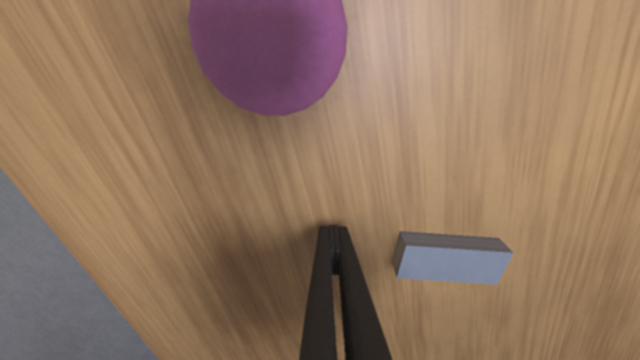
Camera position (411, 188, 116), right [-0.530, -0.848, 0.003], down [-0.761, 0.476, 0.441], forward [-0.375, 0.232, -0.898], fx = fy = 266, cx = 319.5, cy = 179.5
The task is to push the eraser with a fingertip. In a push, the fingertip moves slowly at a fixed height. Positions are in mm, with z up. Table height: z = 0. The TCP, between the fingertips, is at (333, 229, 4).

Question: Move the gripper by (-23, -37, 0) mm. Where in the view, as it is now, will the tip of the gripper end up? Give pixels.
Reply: (414, 235)

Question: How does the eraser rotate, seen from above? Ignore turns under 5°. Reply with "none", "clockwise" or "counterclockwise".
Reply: clockwise

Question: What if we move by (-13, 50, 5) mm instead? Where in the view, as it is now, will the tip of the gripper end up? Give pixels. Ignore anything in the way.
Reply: (268, 294)
